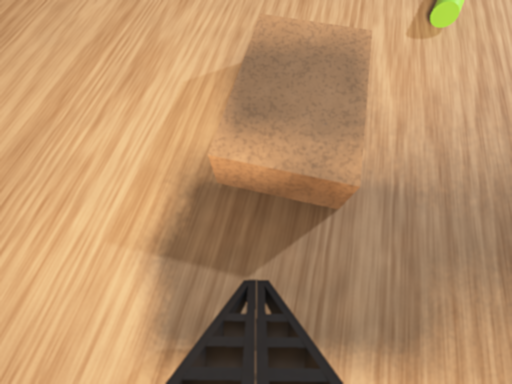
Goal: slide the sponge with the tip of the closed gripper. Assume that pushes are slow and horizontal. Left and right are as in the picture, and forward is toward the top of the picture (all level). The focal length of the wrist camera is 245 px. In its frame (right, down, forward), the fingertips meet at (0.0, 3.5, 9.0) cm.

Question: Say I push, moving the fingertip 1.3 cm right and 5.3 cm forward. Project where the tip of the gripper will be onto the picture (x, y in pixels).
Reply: (284, 161)

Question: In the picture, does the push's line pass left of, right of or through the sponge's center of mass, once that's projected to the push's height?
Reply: Through it

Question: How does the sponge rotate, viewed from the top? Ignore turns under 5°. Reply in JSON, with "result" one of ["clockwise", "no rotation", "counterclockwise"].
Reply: {"result": "no rotation"}
